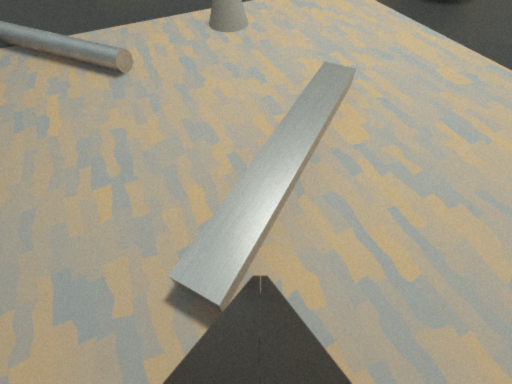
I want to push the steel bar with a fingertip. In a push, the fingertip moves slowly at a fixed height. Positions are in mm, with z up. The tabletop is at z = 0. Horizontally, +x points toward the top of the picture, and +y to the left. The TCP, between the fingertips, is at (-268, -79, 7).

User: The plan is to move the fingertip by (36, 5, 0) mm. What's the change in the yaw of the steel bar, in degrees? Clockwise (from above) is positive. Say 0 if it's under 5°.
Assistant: 8
